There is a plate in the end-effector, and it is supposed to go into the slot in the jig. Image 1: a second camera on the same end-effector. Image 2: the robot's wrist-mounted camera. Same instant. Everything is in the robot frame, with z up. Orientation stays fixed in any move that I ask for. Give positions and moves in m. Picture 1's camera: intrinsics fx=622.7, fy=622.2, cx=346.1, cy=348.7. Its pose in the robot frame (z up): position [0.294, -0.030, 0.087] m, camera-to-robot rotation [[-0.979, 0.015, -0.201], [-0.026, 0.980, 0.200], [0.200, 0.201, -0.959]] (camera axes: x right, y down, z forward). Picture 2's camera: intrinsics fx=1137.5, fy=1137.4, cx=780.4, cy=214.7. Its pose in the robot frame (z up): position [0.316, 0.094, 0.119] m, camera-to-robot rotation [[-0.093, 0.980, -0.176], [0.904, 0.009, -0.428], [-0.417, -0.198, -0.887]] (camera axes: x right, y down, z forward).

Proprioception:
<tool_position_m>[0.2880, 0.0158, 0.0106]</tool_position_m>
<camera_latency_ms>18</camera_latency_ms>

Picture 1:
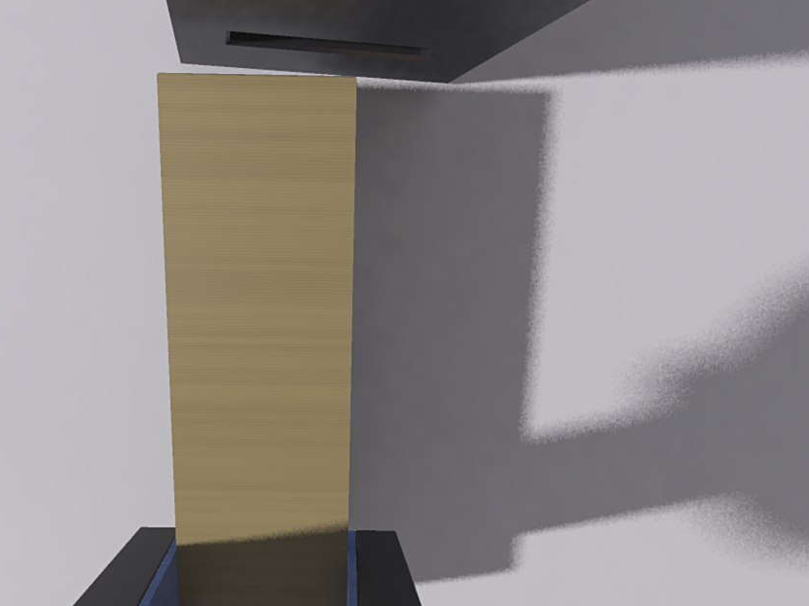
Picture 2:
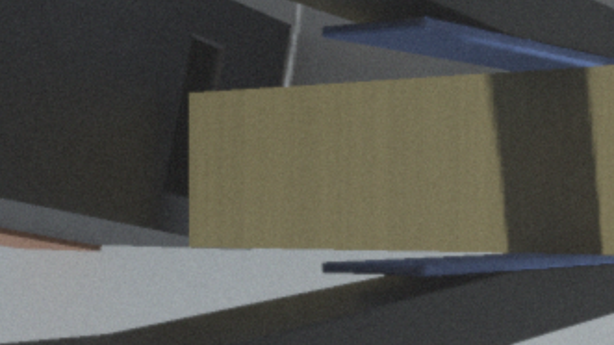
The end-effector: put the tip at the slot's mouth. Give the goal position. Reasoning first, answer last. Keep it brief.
Now at [0.2880, 0.0158, 0.0106]
Move by [-0.0079, -0.0038, -0.0005]
x: 0.2880 - 0.0079 = 0.2801
y: 0.0158 - 0.0038 = 0.0120
z: 0.0106 - 0.0005 = 0.0101
=> [0.2801, 0.0120, 0.0101]
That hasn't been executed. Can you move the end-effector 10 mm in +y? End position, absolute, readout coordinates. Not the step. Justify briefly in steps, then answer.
Now at [0.2880, 0.0158, 0.0106]
Move by [0.0000, 0.0100, 0.0000]
x: 0.2880 + 0.0000 = 0.2880
y: 0.0158 + 0.0100 = 0.0258
z: 0.0106 + 0.0000 = 0.0106
=> [0.2880, 0.0258, 0.0106]
